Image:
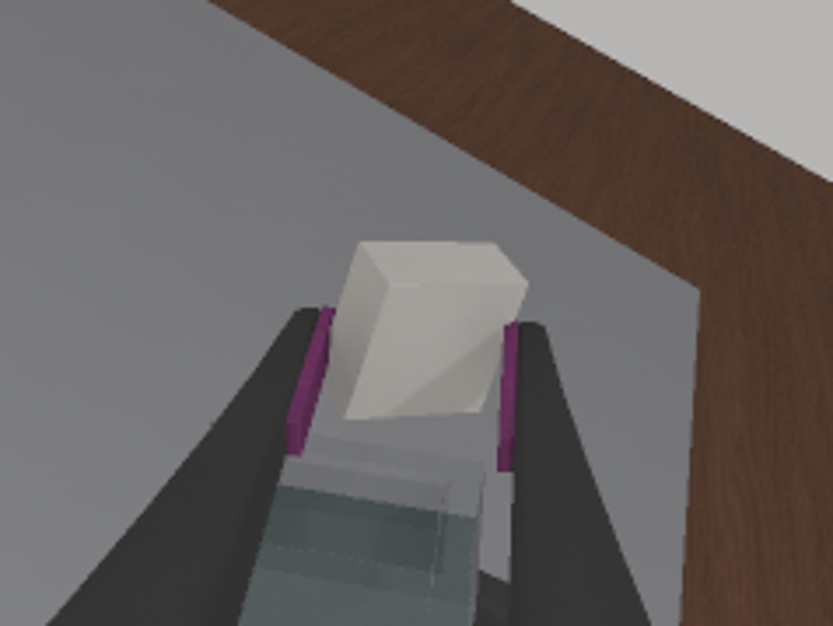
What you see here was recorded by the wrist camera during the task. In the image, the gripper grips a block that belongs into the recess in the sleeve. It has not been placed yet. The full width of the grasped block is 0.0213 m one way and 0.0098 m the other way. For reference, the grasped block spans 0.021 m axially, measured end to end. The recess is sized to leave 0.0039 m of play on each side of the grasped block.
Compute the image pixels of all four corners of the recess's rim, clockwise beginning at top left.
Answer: (242,446), (444,480), (434,567), (212,528)
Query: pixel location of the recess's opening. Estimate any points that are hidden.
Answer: (333,503)
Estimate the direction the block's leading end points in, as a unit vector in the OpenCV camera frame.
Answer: [-0.28, 0.90, 0.34]
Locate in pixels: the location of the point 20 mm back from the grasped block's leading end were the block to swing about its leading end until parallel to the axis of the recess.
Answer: (416,264)
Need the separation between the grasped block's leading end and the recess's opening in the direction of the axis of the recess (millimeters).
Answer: 13.4 mm
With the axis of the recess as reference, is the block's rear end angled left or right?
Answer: Right
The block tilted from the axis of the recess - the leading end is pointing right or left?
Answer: Left
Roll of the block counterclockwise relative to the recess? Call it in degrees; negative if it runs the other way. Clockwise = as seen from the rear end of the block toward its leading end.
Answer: 32.0
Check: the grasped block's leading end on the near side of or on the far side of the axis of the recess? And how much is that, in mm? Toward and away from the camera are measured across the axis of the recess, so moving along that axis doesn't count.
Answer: Far side, 7.9 mm
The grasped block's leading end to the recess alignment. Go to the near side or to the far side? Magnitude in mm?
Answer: Near side, 7.9 mm
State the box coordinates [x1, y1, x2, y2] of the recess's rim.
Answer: [212, 446, 444, 567]
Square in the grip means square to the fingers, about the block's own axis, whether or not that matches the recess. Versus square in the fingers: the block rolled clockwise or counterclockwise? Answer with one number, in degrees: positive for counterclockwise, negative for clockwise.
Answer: 31.8
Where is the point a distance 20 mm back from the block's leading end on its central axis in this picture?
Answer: (441,270)
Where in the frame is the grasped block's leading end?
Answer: (398,392)
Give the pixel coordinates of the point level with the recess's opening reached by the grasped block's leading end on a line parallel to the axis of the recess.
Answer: (387,473)
